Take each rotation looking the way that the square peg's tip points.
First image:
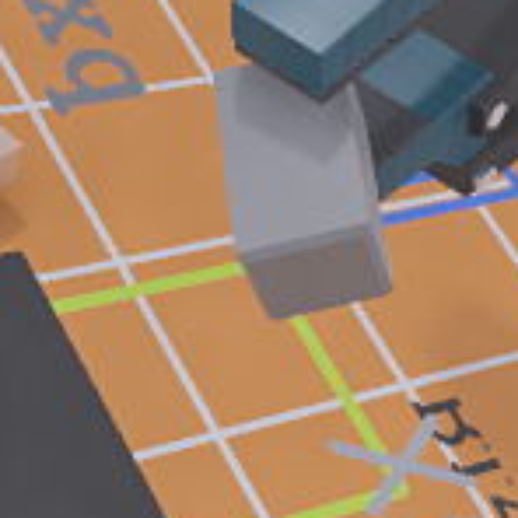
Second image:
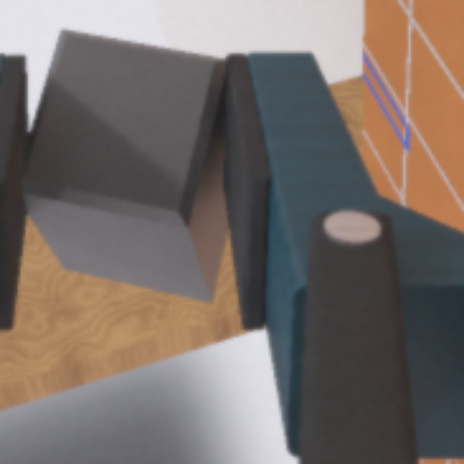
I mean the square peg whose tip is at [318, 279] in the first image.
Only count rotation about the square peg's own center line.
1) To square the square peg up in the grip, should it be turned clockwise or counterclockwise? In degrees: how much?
15° counterclockwise

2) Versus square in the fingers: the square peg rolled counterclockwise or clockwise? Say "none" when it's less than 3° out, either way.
clockwise

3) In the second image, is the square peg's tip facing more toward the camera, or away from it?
away

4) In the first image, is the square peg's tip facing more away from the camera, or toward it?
toward
